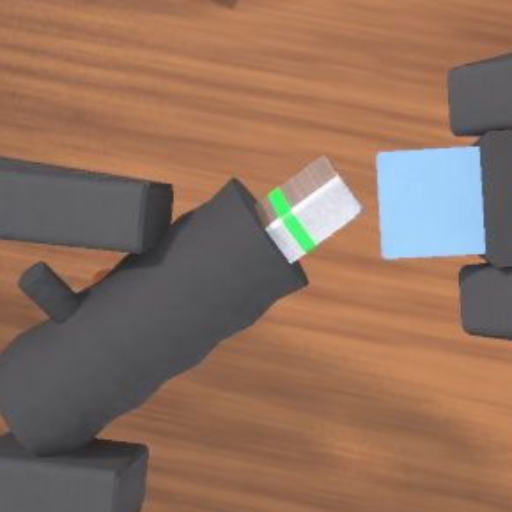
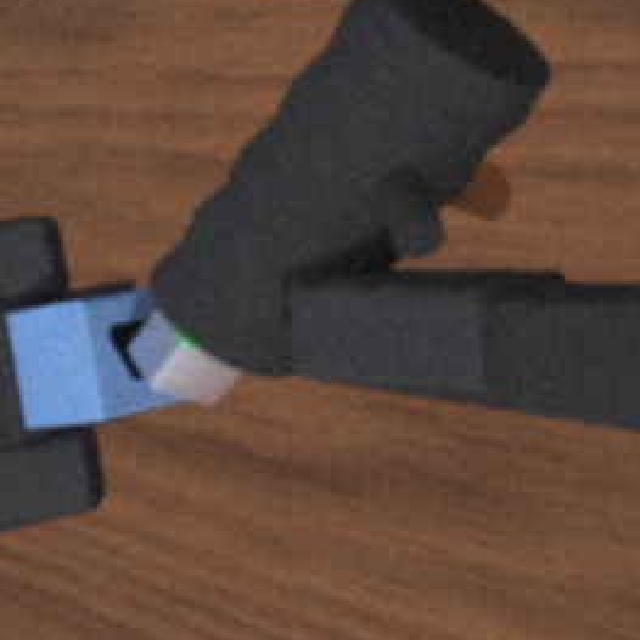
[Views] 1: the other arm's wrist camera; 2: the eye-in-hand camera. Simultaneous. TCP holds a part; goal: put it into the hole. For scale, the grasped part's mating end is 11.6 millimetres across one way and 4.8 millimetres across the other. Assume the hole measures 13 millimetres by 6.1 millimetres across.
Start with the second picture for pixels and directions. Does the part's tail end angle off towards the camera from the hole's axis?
Yes

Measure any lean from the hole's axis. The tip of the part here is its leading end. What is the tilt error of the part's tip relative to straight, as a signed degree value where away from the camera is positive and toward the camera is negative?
+3°

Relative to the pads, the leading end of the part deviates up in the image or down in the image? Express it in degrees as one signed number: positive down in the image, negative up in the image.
42

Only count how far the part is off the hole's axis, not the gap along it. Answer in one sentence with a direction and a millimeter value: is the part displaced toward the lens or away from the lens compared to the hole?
It is displaced 2.0 mm toward the lens.

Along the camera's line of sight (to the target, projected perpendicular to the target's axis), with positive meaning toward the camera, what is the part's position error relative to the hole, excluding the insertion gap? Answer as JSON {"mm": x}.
{"mm": 2.0}

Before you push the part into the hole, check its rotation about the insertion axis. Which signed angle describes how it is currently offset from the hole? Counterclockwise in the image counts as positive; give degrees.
-31°

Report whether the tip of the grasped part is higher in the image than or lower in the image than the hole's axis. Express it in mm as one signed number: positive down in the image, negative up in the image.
3.7

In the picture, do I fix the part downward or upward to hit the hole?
Fix it upward in the picture.
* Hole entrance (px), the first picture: [380, 205]
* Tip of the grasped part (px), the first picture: [341, 178]
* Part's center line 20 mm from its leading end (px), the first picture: [207, 275]
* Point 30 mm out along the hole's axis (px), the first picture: [138, 219]
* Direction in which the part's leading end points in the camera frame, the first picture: [0.81, -0.59, -0.06]
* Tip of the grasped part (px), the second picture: [179, 380]
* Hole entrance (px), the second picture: [156, 346]
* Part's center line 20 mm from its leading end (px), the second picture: [286, 247]
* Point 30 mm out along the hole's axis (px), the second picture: [396, 311]
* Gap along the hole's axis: 4.5 mm
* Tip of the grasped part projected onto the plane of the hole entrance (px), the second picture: [147, 384]
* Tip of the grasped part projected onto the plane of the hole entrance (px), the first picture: [378, 176]

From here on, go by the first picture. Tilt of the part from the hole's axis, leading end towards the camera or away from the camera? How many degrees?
1° away
